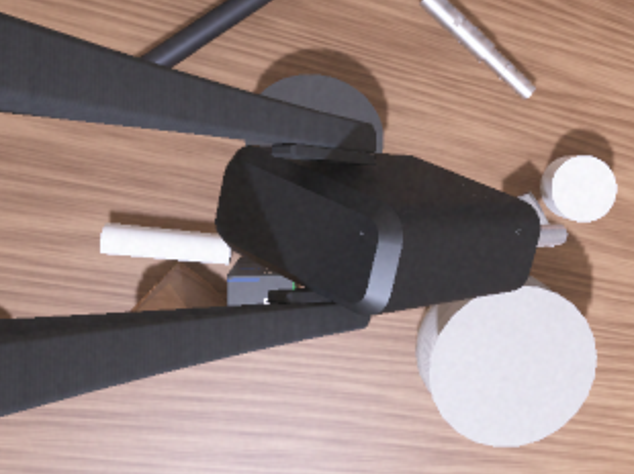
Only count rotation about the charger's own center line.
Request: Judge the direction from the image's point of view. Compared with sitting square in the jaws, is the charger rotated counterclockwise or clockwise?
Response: Clockwise
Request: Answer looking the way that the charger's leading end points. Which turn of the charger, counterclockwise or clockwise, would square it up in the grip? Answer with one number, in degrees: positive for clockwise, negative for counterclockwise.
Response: -18
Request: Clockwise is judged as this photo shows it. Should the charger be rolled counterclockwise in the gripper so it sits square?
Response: Yes
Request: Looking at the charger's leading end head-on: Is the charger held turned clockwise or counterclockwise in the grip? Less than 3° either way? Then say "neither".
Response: Counterclockwise
